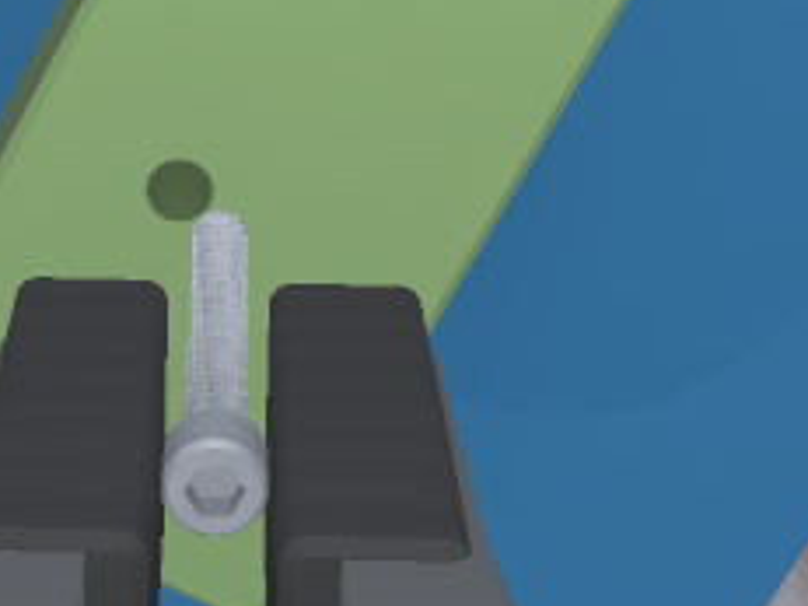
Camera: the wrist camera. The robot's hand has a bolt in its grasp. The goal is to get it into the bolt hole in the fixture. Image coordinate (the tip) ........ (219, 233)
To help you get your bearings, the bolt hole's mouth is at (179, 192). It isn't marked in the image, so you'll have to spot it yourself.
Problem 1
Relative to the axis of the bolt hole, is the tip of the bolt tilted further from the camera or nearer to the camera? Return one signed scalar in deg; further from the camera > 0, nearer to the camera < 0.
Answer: 0
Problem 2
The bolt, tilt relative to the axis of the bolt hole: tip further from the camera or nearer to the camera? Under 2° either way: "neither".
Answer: neither
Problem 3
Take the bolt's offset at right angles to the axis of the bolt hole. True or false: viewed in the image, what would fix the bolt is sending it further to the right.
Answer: False
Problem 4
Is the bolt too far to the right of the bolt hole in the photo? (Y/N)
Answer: Y
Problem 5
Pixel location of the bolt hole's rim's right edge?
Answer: (212, 193)
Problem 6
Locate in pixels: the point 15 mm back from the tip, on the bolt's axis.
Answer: (217, 357)
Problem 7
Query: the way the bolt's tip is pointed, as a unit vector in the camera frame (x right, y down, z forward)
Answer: [0.02, -0.22, 0.98]
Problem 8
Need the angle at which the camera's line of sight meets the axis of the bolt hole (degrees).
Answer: 22
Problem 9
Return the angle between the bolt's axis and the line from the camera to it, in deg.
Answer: 23
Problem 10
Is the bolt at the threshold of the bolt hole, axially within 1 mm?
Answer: No
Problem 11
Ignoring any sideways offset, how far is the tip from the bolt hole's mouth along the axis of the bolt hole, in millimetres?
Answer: 5.9 mm
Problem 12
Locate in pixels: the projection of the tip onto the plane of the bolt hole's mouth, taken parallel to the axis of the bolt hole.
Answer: (220, 192)
